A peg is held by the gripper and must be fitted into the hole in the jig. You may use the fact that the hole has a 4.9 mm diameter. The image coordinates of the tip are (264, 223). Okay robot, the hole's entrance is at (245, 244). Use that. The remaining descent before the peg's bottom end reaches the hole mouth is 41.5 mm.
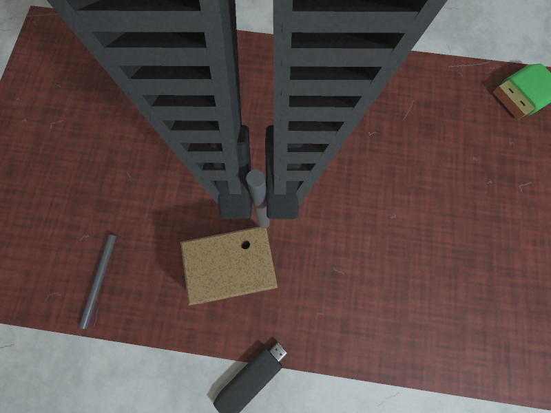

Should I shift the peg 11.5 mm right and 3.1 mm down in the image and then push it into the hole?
No. That move goes the wrong way. Move the peg 11.5 mm left and 3.1 mm down in the image. Then slide it straight in.
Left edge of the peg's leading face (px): (258, 223)
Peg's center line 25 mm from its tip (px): (261, 208)
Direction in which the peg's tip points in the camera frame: [0.01, 0.25, 0.97]
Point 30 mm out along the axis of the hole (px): (239, 235)
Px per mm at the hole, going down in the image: 1.9
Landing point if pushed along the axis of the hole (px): (267, 238)
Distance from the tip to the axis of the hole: 11.9 mm
